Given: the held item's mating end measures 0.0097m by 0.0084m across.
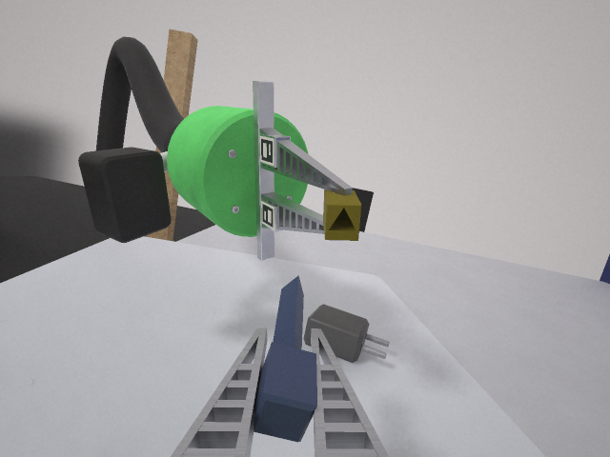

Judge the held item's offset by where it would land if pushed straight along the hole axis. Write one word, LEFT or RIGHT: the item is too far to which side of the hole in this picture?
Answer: LEFT

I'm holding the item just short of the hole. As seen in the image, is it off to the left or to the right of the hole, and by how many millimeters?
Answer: To the left, 21.3 mm

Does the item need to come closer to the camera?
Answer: Yes.

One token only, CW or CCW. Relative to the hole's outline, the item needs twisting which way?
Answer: CCW

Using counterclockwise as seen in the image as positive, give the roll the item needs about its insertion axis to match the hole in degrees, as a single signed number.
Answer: 17
